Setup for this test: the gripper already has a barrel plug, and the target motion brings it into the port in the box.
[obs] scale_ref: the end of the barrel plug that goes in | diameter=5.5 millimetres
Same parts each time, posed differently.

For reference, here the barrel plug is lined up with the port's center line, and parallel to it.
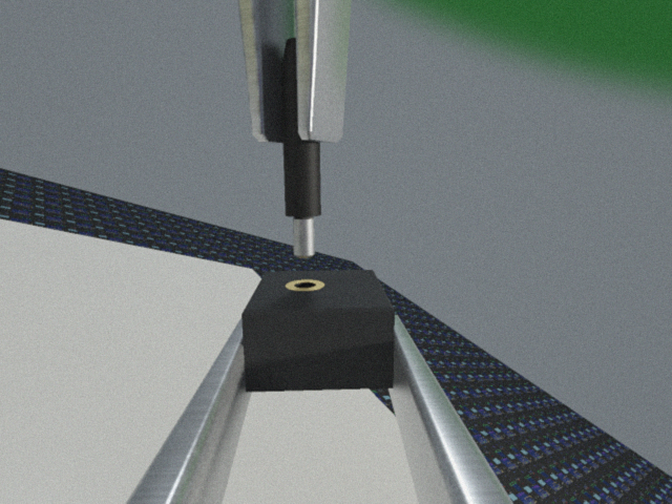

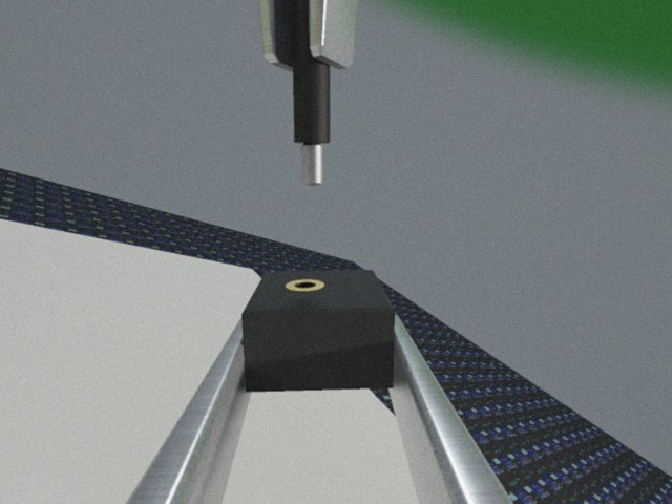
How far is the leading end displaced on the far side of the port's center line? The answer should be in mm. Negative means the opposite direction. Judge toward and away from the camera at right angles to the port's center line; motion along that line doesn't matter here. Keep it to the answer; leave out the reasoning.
+3.4
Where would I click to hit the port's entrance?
(305, 285)
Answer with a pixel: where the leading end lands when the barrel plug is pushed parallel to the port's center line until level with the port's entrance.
(314, 281)
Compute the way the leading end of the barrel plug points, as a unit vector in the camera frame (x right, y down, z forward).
[0.00, 0.98, 0.21]
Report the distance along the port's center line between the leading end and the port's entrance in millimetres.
26.2 mm

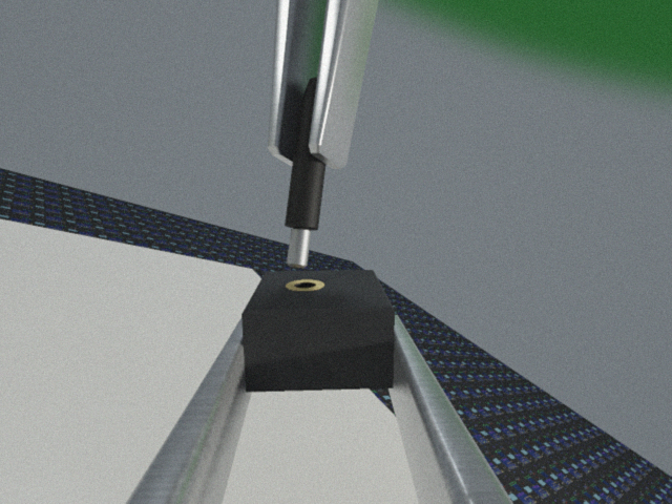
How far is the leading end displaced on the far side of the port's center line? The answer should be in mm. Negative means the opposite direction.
+2.8
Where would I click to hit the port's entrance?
(305, 285)
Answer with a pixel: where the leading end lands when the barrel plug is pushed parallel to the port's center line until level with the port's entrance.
(296, 282)
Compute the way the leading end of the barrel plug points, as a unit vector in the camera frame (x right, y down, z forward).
[-0.12, 0.99, -0.08]
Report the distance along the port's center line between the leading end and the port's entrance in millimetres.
4.3 mm

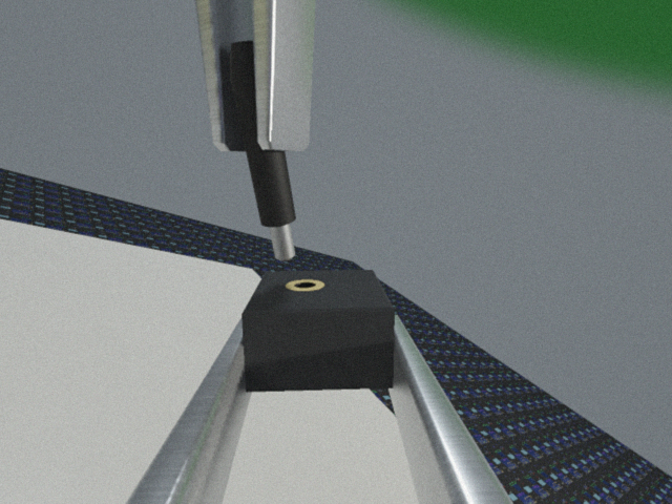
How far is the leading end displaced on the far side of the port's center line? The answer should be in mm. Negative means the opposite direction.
+3.9
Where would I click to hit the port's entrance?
(305, 285)
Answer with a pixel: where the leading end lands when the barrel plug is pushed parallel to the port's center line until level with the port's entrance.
(286, 282)
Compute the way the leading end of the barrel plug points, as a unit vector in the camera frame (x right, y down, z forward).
[0.12, 0.90, 0.42]
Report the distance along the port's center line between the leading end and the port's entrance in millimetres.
6.8 mm

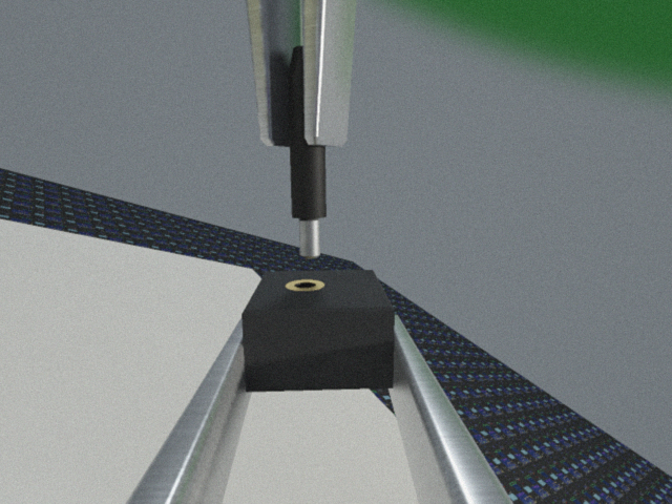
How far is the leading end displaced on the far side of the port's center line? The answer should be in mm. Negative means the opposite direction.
+3.0
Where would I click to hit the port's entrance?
(305, 285)
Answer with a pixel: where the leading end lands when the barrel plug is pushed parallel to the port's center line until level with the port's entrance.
(310, 282)
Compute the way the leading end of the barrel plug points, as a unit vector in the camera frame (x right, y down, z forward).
[0.01, 0.98, 0.19]
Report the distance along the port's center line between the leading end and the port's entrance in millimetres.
7.0 mm

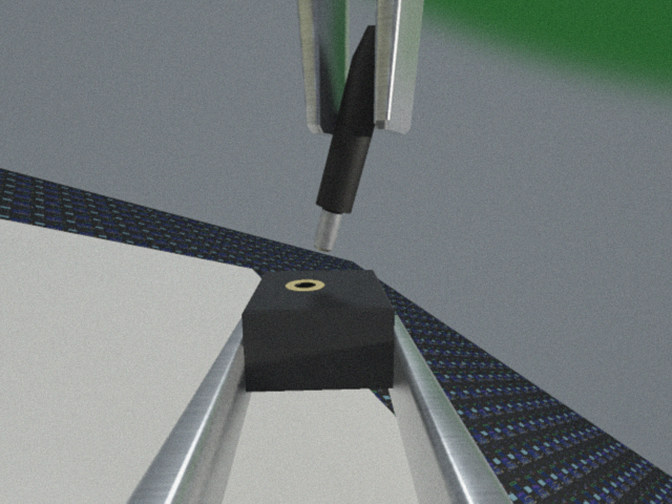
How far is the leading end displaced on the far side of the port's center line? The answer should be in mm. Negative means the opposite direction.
-2.5
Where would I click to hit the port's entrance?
(305, 285)
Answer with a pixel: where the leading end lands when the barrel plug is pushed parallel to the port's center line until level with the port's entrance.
(323, 287)
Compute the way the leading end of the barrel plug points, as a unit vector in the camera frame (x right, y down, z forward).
[-0.25, 0.94, 0.24]
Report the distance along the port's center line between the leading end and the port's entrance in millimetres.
10.2 mm

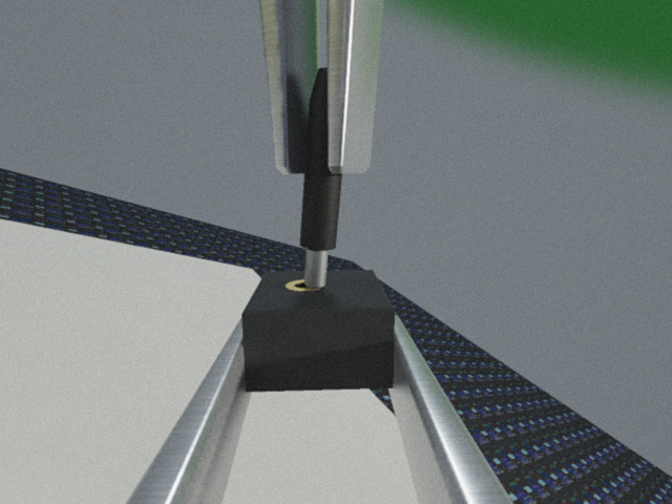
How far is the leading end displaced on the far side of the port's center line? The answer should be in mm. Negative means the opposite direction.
-2.7
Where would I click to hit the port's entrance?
(305, 285)
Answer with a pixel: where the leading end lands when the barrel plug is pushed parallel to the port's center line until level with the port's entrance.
(314, 287)
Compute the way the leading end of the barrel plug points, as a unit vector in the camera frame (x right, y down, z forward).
[-0.09, 0.97, 0.23]
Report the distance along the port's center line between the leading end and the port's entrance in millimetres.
0.4 mm

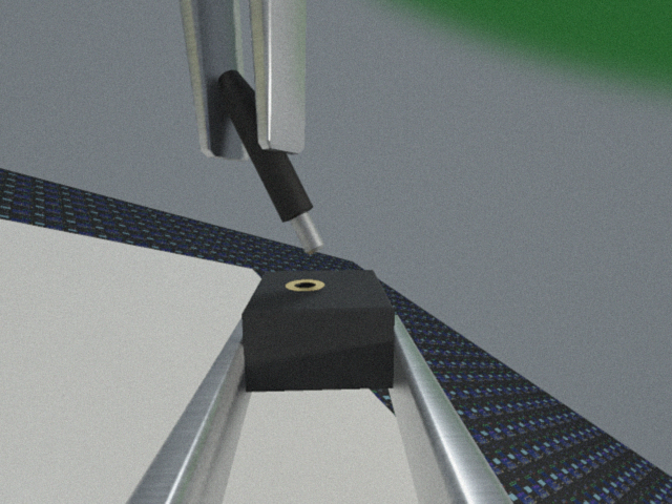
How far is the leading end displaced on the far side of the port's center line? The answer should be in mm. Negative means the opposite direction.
+0.5
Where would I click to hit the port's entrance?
(305, 285)
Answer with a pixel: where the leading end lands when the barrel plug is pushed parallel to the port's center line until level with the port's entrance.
(317, 284)
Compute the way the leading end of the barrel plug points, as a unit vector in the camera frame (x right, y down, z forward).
[0.45, 0.89, -0.03]
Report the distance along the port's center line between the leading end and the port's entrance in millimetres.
9.1 mm
